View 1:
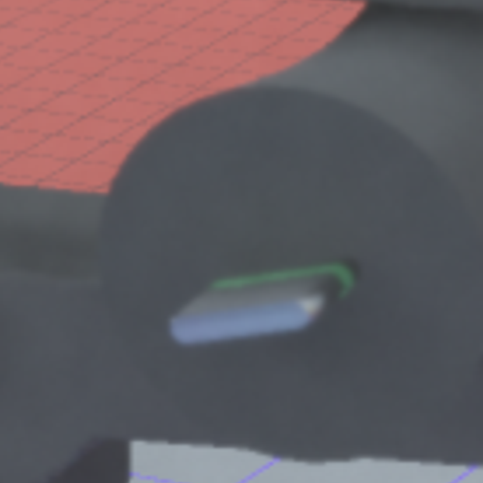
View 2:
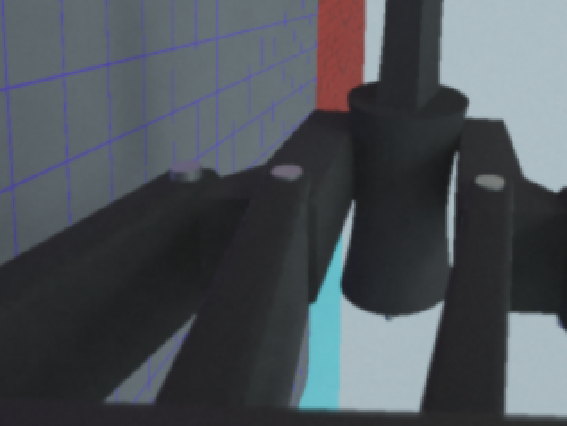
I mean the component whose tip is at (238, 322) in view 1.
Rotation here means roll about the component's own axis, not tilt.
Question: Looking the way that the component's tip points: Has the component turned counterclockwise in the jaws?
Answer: No

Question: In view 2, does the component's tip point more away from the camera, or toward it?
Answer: Away

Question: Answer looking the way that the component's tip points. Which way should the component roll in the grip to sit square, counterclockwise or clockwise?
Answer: Counterclockwise

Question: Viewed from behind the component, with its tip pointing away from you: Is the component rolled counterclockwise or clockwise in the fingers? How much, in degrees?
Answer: Clockwise, 14 deg

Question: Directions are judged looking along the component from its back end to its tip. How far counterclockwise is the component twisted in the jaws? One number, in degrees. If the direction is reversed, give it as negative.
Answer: -14
